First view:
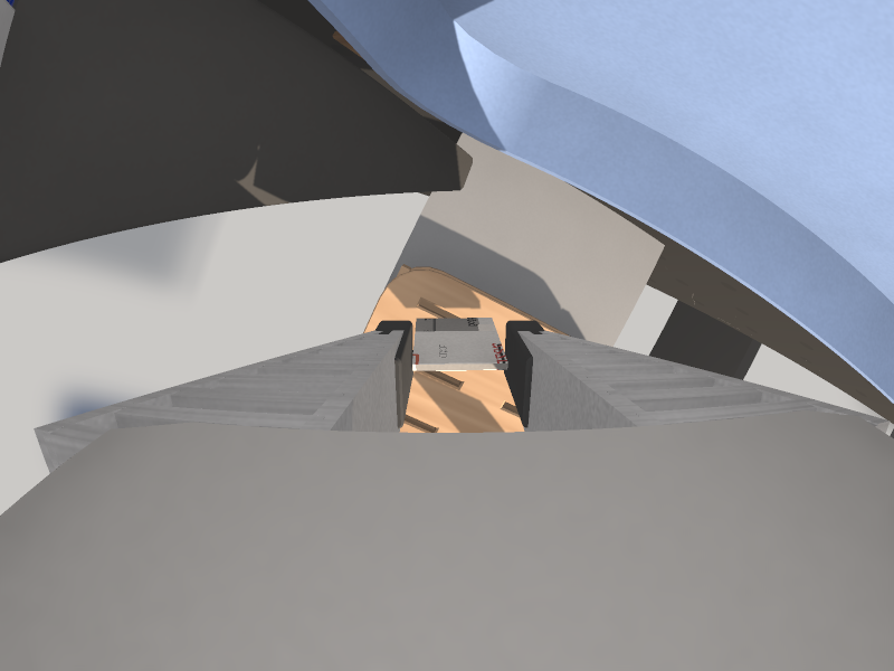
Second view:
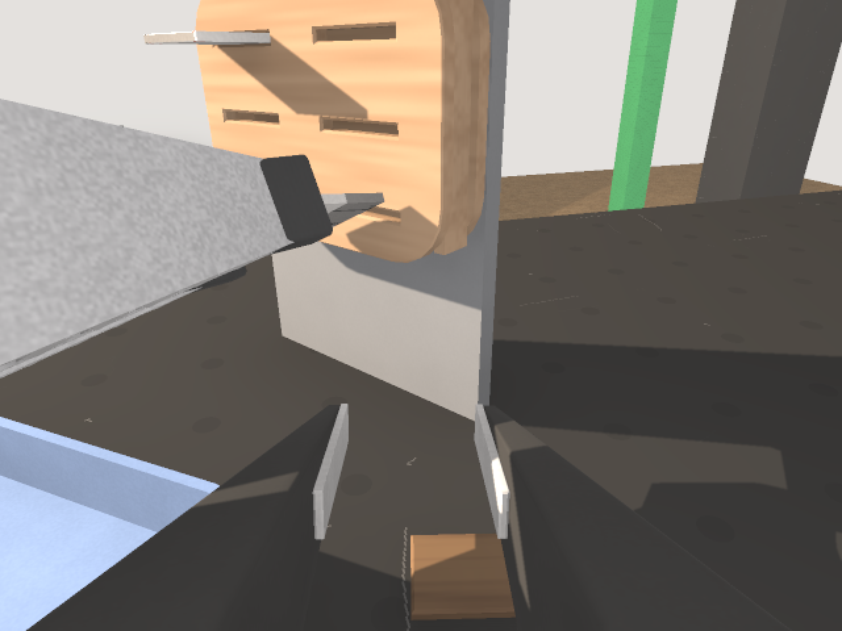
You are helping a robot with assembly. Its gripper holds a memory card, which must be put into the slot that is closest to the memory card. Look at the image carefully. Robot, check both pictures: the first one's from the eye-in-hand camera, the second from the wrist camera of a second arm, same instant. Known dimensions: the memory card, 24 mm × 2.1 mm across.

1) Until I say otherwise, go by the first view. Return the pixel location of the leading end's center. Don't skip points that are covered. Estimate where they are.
[454, 320]

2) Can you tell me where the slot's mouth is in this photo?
[453, 319]

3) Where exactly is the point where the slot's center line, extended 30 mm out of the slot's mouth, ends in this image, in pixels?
[458, 341]

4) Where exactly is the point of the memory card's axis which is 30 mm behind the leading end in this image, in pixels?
[459, 363]

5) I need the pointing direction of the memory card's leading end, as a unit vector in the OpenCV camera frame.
[-0.03, -0.40, 0.92]

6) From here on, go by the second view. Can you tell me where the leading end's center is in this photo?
[352, 213]

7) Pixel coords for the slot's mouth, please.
[361, 210]

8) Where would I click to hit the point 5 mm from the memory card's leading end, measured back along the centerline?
[336, 214]

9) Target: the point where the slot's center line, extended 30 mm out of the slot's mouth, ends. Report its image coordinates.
[259, 239]

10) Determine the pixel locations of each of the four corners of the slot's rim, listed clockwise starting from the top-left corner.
[327, 198], [398, 213], [398, 223], [328, 208]

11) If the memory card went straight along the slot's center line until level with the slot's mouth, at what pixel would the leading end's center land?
[361, 210]

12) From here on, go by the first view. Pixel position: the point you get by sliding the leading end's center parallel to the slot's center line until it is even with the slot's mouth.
[453, 319]

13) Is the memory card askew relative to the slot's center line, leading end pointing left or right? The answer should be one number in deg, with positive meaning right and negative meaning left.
0

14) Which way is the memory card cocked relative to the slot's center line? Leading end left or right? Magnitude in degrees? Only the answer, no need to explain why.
0 degrees

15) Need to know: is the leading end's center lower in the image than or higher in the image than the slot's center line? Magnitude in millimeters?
0.0 mm

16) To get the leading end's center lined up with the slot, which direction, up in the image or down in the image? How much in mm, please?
0.0 mm

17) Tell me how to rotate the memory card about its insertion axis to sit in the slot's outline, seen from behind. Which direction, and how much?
Clockwise, 26 degrees

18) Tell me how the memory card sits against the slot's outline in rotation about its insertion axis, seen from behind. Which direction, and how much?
Counterclockwise, 26 degrees

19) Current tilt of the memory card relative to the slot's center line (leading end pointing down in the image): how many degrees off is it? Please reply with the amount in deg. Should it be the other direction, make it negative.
-10

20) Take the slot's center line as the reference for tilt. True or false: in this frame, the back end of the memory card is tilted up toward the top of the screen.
False
